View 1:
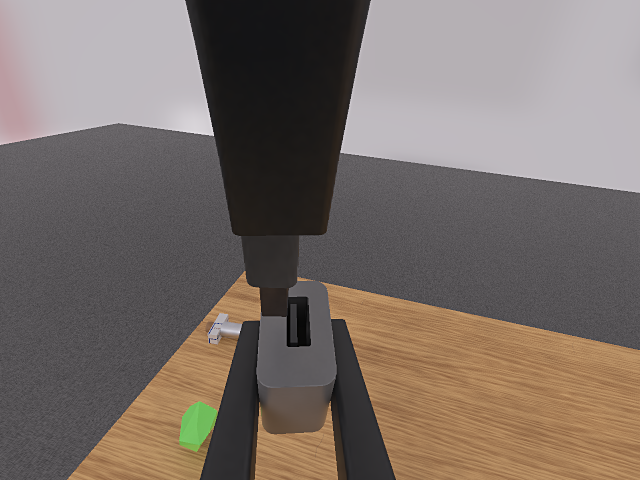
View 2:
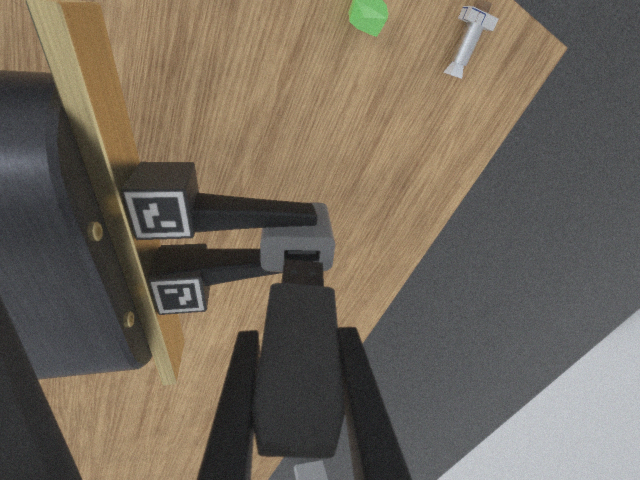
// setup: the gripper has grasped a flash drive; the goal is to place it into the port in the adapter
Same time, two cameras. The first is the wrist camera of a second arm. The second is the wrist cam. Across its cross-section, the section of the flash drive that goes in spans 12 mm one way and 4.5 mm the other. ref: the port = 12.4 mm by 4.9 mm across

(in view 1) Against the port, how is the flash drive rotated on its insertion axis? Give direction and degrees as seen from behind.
Clockwise 2.8°
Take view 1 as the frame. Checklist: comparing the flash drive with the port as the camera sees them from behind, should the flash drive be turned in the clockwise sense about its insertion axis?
No
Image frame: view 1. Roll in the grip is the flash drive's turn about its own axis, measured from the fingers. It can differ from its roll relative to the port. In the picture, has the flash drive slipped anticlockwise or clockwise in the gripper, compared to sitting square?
clockwise
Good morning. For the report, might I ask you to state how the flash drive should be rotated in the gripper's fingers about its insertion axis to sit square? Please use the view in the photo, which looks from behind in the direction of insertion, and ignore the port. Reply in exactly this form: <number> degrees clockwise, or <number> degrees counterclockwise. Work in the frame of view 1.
4.3 degrees counterclockwise
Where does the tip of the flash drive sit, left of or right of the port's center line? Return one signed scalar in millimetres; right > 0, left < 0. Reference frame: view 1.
-4.3
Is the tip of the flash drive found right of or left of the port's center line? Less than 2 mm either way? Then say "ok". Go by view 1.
Left
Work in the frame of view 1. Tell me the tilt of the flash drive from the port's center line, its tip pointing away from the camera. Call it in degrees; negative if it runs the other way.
3.7
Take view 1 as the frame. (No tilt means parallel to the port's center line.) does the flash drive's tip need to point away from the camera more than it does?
no
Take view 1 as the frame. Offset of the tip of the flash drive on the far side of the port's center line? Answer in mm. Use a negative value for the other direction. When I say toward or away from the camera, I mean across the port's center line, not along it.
-0.5
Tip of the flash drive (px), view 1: x=276, y=289
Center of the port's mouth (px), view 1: x=298, y=320
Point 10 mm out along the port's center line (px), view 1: x=299, y=289
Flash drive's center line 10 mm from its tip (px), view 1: x=276, y=253
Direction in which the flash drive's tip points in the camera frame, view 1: [-0.08, 0.70, 0.71]
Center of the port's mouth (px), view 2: x=302, y=255
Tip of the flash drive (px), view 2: x=302, y=266
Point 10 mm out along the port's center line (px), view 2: x=303, y=275
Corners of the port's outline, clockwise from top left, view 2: x=283, y=250, x=320, y=250, x=319, y=261, x=283, y=261
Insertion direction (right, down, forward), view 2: [-0.09, -0.58, 0.81]
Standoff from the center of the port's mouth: 10.6 mm
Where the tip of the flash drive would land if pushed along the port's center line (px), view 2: x=301, y=245
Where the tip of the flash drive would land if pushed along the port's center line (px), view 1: x=277, y=321
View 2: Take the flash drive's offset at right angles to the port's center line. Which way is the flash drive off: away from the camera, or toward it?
toward
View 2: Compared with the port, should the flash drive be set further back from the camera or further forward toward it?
Further back
